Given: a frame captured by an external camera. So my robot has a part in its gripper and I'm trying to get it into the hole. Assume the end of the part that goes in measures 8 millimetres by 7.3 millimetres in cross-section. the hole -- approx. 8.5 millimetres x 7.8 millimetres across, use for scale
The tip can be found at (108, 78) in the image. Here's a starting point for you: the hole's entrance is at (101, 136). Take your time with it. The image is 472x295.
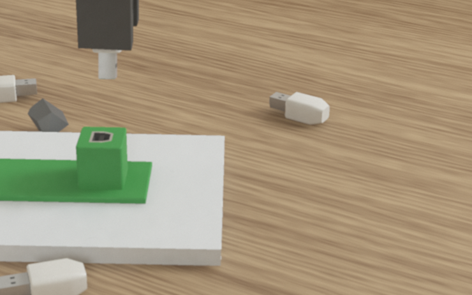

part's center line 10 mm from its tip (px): (108, 55)
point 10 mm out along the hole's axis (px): (100, 117)
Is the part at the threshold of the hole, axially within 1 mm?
no
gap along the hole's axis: 30.1 mm
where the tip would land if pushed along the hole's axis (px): (110, 138)
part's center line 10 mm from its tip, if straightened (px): (107, 57)
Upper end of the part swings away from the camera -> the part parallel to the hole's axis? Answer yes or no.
no
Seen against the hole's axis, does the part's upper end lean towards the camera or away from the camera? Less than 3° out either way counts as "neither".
away
